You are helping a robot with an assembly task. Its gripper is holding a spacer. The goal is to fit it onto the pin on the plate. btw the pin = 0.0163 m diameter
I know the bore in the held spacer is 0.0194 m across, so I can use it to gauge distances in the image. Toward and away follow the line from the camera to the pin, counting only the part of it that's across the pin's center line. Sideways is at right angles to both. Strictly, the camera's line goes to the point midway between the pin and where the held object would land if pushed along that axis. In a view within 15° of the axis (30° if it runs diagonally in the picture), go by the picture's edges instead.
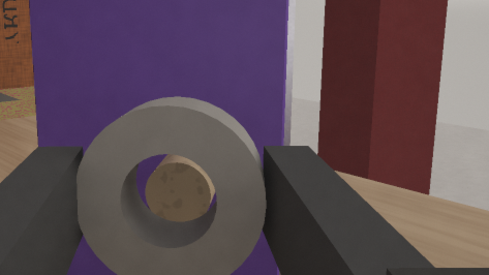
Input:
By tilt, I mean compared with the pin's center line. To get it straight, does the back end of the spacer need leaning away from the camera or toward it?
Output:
Away from the camera
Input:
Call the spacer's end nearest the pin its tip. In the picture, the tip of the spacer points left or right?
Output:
left
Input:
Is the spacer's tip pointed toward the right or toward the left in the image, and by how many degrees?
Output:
Toward the left, 2°
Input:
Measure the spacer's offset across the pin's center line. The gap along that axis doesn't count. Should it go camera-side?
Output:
No.
